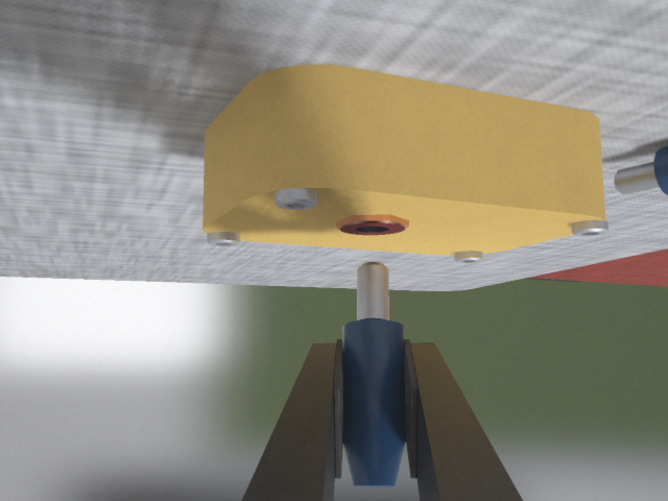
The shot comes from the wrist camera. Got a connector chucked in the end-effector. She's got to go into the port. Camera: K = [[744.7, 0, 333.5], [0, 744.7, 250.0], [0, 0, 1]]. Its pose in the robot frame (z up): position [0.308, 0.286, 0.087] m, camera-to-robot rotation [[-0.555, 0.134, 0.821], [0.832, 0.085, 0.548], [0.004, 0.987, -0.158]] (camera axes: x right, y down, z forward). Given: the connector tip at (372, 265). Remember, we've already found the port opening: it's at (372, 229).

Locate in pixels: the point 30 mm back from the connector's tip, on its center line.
(374, 442)

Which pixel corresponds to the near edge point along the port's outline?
(372, 225)

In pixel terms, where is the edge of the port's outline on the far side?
(372, 232)

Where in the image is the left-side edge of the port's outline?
(355, 229)

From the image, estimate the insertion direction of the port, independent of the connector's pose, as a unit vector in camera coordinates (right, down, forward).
[0.00, -0.99, 0.16]

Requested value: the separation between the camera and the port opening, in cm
13.2 cm

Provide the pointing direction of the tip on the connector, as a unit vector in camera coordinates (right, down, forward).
[0.01, -0.94, 0.34]

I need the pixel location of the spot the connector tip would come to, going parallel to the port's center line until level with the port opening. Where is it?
(372, 228)

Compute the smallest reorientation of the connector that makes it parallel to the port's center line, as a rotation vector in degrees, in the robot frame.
[-7, 8, 0]

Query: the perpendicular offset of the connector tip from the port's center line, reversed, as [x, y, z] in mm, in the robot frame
[0.5, 0.4, 0.0]

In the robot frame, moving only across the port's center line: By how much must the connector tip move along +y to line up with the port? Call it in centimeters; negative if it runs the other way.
+0.04

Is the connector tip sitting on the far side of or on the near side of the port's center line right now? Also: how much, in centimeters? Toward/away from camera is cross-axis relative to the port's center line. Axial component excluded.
Near side, 0.06 cm

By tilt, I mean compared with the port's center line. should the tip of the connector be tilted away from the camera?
no

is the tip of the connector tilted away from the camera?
yes
